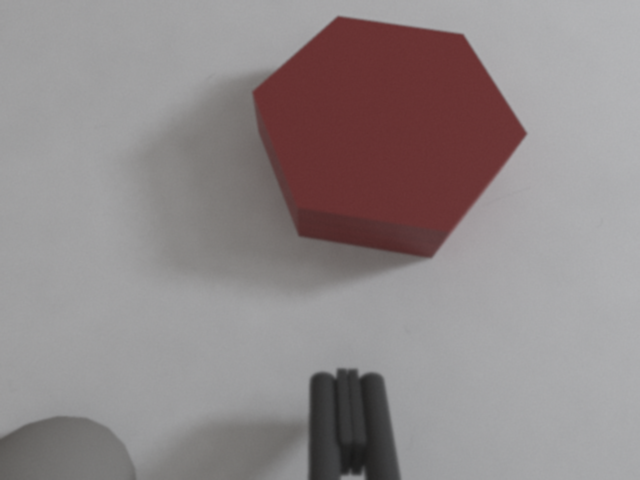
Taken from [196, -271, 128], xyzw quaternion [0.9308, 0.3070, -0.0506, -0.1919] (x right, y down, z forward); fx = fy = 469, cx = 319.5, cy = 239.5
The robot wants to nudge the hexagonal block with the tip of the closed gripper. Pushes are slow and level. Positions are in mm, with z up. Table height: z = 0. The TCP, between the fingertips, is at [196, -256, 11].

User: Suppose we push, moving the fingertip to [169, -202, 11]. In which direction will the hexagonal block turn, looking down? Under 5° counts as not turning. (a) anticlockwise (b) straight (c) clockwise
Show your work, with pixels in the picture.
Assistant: The push goes from [346, 384] to [376, 167].
In the picture, it goes mostly up.
The center of mass is at [383, 132].
The push's line passes through the center of mass.
Pushing up, through the center of mass, slides it with almost no turn.
Answer: b
